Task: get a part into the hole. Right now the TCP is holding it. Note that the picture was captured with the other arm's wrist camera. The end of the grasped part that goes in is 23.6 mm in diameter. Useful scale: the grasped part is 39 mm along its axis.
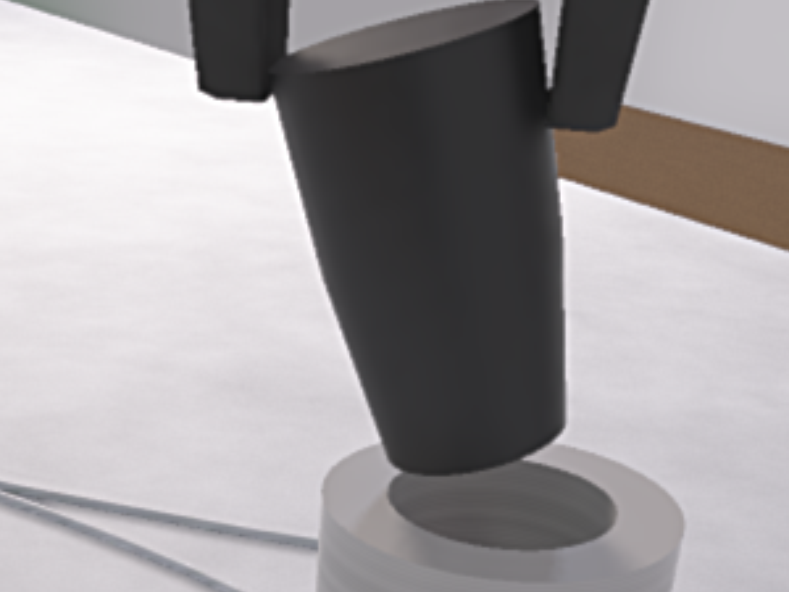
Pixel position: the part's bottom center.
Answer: [475, 436]
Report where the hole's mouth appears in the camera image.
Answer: [502, 500]
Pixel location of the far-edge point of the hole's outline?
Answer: [506, 457]
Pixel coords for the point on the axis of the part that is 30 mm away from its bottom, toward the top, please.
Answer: [419, 134]
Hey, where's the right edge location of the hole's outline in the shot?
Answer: [617, 512]
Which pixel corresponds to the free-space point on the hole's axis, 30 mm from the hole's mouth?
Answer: [541, 198]
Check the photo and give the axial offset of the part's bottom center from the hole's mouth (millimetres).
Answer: 5.5 mm
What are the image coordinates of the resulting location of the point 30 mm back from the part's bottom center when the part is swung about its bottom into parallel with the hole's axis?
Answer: [512, 126]
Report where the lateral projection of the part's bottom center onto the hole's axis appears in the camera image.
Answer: [508, 450]
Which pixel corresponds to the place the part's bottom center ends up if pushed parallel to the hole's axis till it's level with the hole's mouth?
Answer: [469, 485]
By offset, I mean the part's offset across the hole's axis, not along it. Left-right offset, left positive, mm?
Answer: 3.5 mm
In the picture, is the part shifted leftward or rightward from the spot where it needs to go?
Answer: It's shifted leftward.
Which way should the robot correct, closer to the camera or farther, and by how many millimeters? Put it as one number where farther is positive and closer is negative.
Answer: -2.9 mm
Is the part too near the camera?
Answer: No
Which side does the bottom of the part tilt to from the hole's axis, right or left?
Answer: right
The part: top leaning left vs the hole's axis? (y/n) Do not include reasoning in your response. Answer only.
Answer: yes
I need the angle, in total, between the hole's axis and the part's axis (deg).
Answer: 16.4 deg
